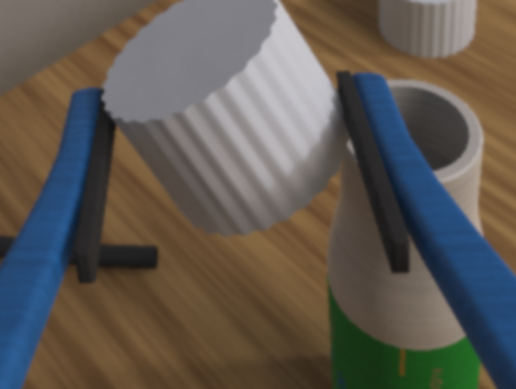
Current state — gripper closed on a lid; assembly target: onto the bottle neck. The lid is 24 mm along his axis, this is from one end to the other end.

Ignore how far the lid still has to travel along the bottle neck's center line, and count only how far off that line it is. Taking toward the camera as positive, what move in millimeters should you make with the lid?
-15.7 mm
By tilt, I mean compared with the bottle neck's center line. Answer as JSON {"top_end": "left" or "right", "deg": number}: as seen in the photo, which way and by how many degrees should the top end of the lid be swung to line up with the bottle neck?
{"top_end": "right", "deg": 26}
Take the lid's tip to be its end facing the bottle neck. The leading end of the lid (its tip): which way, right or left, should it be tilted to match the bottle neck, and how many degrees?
Left, 26°
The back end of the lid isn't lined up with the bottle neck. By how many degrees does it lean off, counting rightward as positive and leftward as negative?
-26°
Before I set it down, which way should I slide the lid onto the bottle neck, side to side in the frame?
Right
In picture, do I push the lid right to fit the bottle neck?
Yes
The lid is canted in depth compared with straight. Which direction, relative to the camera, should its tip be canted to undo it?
Away from the camera
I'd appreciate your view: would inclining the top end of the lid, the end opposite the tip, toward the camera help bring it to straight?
Yes
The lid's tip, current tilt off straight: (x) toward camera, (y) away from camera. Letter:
x
